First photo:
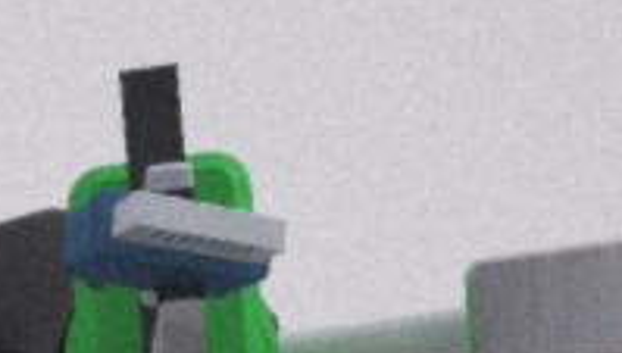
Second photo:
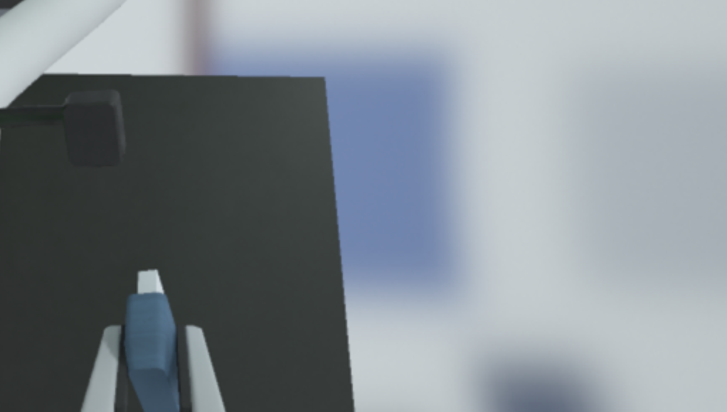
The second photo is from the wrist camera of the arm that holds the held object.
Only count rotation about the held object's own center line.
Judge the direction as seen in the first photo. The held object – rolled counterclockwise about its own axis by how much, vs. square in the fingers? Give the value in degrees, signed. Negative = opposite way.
-11
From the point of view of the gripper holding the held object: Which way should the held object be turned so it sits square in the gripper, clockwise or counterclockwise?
clockwise
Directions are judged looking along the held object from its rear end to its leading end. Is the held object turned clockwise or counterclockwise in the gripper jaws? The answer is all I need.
counterclockwise
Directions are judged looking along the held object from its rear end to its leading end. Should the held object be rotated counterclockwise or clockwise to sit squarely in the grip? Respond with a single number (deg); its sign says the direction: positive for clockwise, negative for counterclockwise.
11
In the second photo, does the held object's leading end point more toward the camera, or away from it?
away
